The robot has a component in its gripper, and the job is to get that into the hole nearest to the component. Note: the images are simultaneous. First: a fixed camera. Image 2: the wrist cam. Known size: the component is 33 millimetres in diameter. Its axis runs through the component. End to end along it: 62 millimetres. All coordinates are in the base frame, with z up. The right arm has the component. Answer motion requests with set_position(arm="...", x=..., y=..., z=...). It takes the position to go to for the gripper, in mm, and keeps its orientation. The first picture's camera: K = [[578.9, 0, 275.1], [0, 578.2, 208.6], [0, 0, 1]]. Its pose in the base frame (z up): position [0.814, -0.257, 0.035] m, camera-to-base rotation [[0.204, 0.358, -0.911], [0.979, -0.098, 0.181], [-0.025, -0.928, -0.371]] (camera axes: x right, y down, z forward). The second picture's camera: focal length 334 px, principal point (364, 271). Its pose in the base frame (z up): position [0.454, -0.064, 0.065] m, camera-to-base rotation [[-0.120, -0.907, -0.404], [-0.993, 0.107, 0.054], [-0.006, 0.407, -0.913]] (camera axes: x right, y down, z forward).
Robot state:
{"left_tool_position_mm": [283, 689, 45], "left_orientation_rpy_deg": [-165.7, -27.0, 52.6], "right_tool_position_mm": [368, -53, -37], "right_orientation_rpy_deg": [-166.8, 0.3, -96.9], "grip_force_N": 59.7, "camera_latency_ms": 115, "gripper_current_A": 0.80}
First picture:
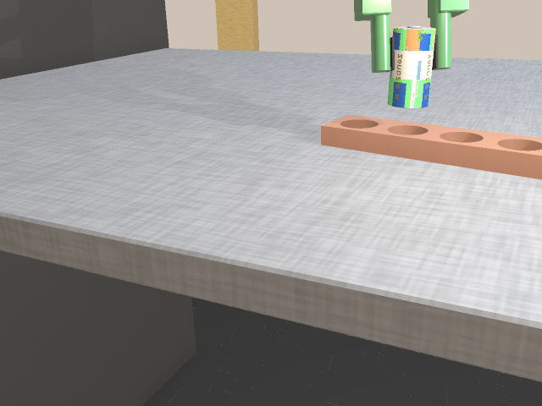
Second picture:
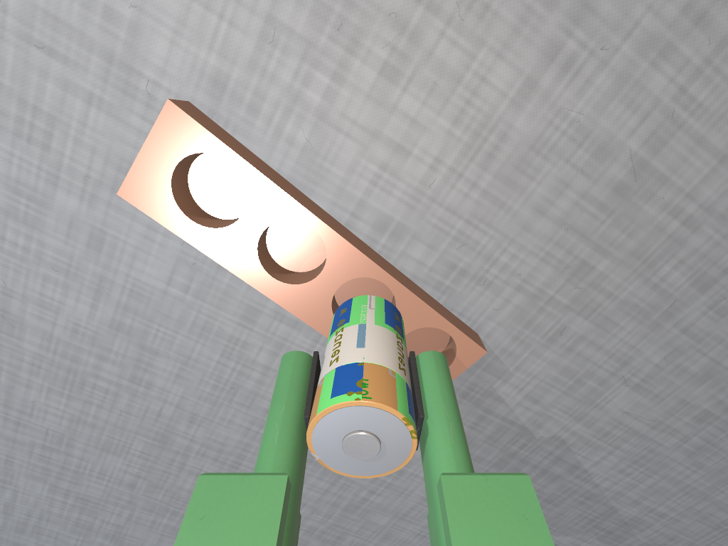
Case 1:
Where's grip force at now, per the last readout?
59.7 N
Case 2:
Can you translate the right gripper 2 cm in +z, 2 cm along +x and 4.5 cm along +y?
set_position(arm="right", x=388, y=-8, z=-17)
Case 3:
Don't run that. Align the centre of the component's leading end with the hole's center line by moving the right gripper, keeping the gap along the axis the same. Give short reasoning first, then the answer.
Now at [368, -53, -37]
Move by [-2, 2, 0]
x: 368 - 2 = 366
y: -53 + 2 = -51
z: -37 + 0 = -37
Final answer: set_position(arm="right", x=366, y=-51, z=-37)
